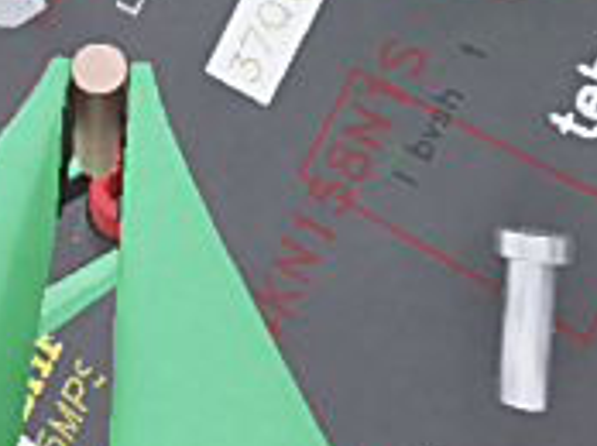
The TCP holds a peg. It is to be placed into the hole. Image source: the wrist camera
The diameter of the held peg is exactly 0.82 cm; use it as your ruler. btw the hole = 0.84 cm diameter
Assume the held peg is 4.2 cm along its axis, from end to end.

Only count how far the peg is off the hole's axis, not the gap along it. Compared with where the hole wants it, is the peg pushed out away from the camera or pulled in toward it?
Pulled in

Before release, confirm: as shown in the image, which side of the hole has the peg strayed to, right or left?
Left

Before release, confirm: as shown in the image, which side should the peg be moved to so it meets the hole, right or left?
Right
